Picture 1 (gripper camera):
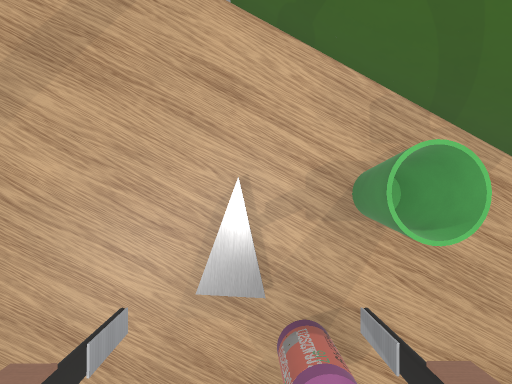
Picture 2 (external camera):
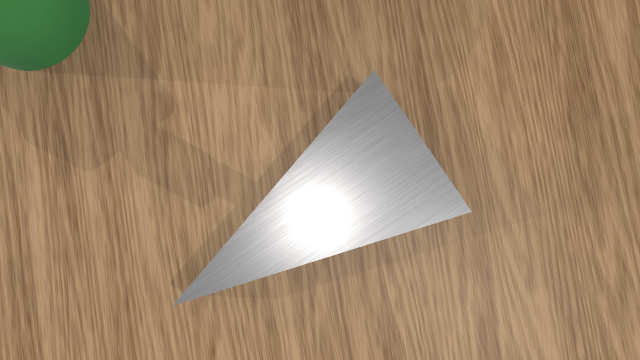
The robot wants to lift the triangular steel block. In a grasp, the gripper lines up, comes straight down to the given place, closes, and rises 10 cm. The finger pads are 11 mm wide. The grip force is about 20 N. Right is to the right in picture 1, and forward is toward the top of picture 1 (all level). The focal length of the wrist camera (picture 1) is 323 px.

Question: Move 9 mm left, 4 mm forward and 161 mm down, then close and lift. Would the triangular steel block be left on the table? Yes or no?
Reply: No
